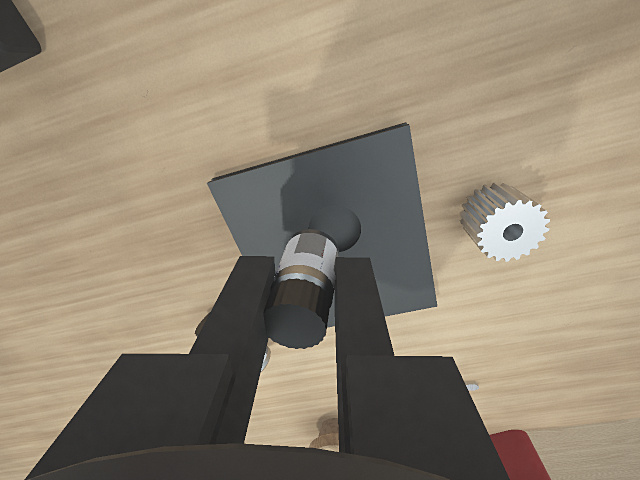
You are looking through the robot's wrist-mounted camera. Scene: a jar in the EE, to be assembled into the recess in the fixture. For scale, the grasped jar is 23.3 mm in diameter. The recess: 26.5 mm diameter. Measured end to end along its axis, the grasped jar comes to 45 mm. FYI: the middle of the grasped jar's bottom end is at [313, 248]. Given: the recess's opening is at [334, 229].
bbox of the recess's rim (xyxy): [308, 205, 361, 252]
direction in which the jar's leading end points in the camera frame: [0.11, -0.56, 0.82]
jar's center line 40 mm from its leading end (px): [295, 316]
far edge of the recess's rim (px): [332, 252]
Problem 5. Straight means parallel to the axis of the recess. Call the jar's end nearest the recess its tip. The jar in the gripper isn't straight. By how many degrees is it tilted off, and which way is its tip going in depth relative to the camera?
6.1°, tip toward the camera
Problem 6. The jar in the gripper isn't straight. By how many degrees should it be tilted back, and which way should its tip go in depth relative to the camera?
6.1°, tip away from the camera
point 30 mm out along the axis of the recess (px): [333, 261]
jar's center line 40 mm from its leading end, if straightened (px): [304, 308]
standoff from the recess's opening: 20 mm
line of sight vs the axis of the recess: 26.5°
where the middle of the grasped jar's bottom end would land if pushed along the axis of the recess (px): [316, 229]
